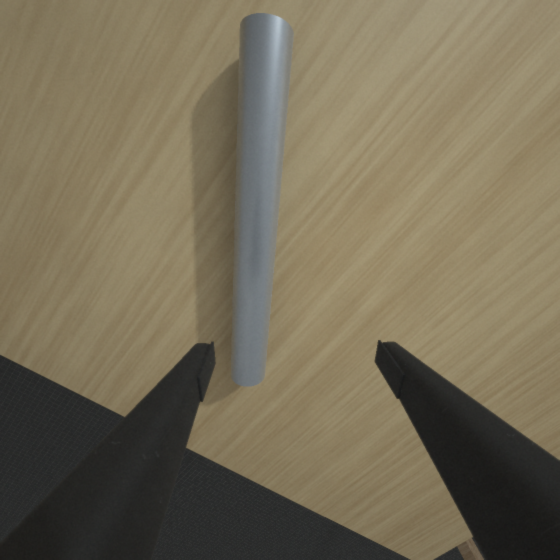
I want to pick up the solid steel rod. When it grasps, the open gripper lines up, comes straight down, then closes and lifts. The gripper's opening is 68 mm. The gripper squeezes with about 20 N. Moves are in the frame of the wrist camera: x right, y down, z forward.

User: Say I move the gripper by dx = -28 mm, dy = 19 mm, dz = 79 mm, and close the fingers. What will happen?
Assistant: It swings in the fingers, since they grip too far from its center of mass.

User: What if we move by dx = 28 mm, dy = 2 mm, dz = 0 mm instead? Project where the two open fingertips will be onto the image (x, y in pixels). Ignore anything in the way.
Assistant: (282, 356) and (441, 354)

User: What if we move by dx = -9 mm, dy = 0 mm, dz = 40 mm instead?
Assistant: (218, 331) and (334, 331)

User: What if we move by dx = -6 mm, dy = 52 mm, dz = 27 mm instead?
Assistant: (218, 434) and (345, 432)

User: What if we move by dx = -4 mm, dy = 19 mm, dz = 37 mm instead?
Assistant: (225, 366) and (344, 365)
